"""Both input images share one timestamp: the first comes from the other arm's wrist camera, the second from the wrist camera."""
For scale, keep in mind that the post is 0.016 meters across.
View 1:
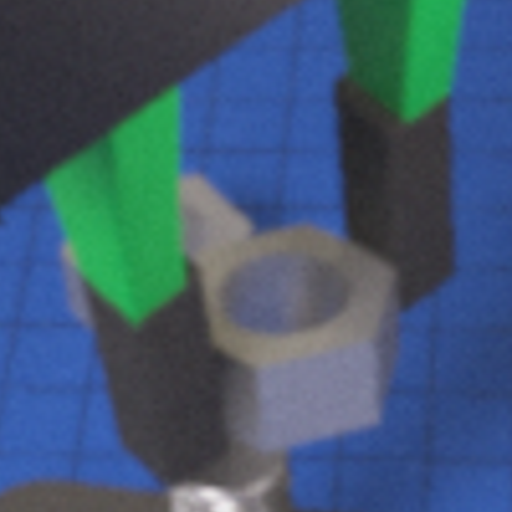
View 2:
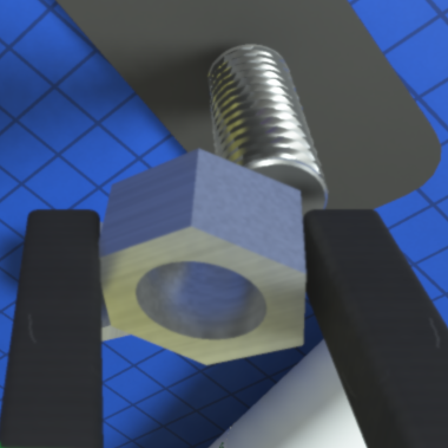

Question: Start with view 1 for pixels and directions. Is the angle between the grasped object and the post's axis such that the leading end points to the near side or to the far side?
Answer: near side

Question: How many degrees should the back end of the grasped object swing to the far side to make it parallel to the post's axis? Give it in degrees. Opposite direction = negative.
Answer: -9

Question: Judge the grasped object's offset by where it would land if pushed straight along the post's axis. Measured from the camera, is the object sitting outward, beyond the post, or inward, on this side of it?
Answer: Outward

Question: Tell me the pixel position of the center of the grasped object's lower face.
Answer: (290, 378)

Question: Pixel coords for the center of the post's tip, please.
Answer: (226, 449)

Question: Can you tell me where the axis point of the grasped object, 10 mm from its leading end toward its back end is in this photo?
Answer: (285, 316)

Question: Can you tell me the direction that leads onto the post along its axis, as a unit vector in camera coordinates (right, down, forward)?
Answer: [0.03, 0.62, 0.78]

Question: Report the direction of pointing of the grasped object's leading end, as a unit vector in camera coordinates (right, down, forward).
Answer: [0.03, 0.74, 0.68]

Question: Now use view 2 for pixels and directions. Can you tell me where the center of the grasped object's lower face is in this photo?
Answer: (205, 221)

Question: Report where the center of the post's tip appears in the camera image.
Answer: (274, 201)

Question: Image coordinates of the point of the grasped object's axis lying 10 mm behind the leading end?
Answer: (201, 279)

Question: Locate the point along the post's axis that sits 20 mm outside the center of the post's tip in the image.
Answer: (297, 309)

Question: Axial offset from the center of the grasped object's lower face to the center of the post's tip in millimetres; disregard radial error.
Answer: 6 mm

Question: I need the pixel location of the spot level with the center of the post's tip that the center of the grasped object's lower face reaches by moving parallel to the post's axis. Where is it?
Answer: (203, 194)

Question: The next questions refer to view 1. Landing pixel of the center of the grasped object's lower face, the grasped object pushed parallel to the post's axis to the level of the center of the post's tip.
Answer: (293, 408)

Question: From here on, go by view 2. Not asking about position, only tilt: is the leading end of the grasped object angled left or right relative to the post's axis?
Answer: right
